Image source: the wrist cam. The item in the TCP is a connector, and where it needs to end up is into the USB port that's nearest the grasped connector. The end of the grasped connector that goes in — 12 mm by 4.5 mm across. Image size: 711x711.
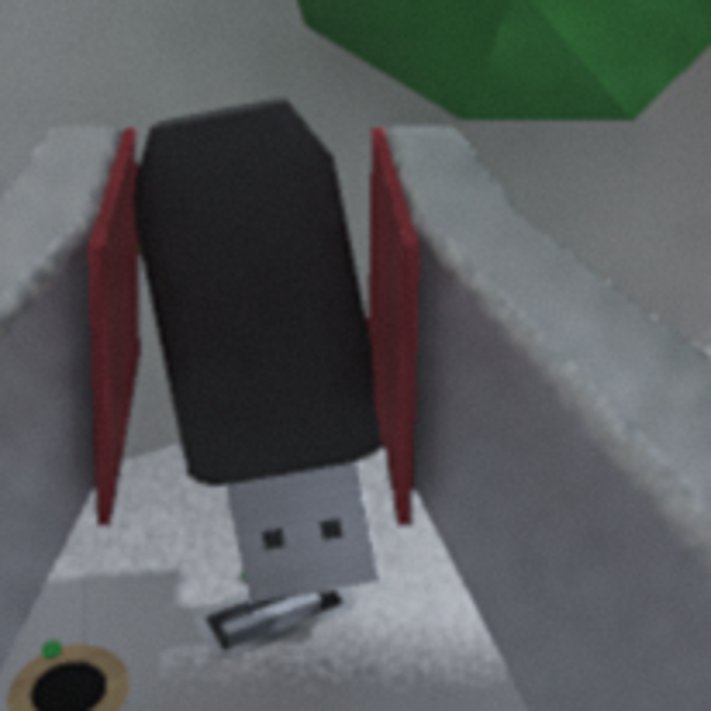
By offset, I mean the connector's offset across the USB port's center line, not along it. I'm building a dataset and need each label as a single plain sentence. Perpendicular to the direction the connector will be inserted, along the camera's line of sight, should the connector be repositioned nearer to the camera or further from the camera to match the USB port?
It should be repositioned further from the camera.
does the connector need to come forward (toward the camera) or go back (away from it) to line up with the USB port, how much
back, 1 mm
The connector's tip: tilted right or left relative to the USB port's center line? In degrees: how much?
right, 6°
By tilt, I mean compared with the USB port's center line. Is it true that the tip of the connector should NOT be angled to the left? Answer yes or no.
no
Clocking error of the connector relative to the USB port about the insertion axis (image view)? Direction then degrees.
CW 24 deg
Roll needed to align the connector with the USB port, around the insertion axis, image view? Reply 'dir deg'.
ccw 24
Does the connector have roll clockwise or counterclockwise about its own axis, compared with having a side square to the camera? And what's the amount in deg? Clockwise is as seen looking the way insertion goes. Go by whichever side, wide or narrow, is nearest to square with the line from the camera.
clockwise, 6°
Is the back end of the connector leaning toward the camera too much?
No
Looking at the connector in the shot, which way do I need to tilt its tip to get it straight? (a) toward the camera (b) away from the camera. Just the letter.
b
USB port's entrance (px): (274, 610)
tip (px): (315, 583)
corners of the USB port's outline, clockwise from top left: (203, 617), (322, 571), (345, 604), (223, 652)
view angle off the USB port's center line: 47°
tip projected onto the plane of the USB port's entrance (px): (317, 614)
